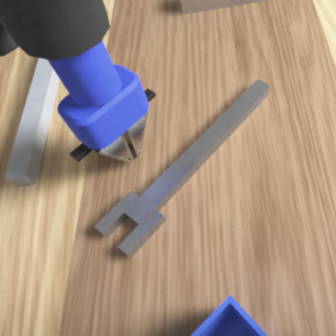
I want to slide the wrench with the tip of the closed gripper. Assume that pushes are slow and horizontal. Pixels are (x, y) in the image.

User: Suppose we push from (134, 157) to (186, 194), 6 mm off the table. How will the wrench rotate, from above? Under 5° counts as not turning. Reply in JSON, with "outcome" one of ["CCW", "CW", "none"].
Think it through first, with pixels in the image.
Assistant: In the image, it goes mostly right.
The center of mass is at (191, 160).
The push's line passes below the center of mass.
Pushing right, below the center of mass, turns it counterclockwise.
Answer: {"outcome": "CCW"}
